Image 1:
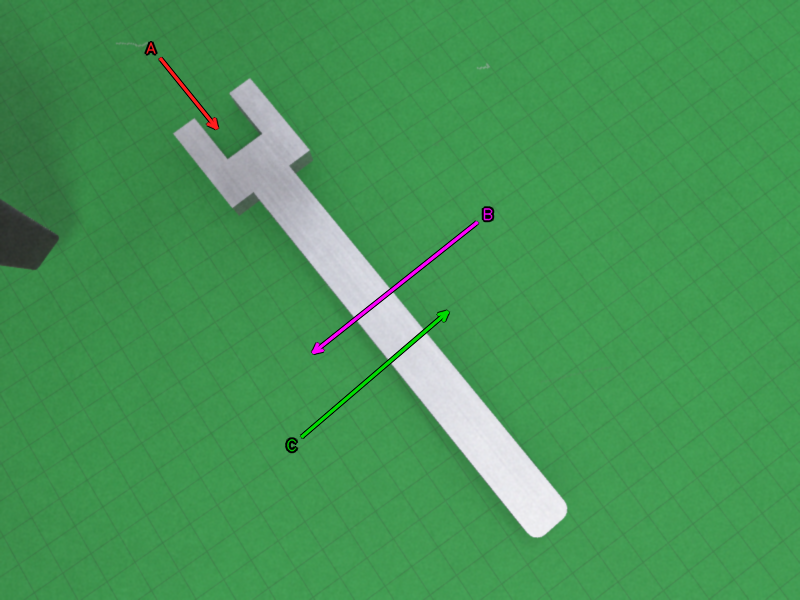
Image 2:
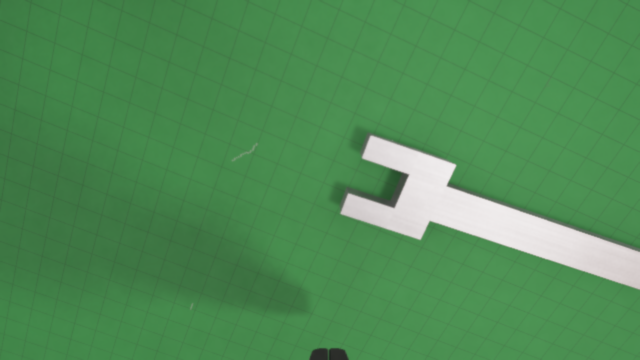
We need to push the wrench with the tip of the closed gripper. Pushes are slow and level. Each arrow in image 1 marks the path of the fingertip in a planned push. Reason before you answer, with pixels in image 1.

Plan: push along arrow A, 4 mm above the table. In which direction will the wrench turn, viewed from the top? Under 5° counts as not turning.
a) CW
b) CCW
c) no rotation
Center of mass: (357, 286)
Path: (160, 58) to (216, 127)
Looking along the push, its line passes 3 mm right of the center of mass.
That leaves almost no lever to turn it.
Answer: c
